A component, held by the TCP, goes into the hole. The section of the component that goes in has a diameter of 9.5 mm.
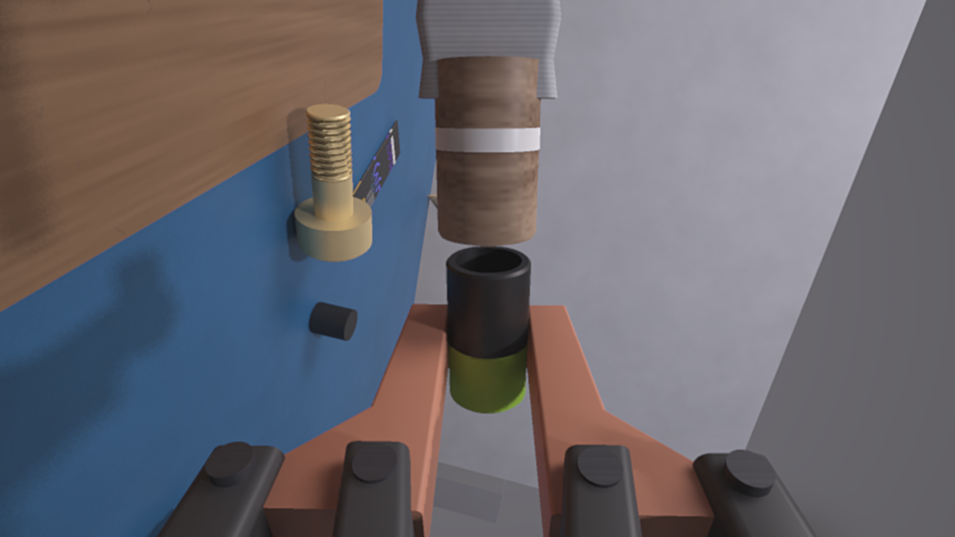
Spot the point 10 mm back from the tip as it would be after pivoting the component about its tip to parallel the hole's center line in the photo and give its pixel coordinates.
(487, 127)
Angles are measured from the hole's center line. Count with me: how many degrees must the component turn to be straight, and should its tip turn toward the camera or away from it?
6 degrees, away from the camera.
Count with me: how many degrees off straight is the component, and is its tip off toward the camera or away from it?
6 degrees, toward the camera.
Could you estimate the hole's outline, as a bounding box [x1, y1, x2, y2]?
[455, 247, 522, 273]
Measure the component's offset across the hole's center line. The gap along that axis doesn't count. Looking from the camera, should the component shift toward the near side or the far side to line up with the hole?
Far side
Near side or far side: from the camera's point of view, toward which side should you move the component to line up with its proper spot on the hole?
Far side
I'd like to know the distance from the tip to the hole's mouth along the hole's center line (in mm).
12
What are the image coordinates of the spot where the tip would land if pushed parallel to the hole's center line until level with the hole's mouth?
(486, 342)
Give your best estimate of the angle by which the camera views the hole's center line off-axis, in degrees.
68
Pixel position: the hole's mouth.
(488, 259)
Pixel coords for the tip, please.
(486, 234)
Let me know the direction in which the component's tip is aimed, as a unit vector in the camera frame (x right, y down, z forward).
[0.00, 0.95, 0.30]
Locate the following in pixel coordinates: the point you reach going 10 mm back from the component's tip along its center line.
(487, 126)
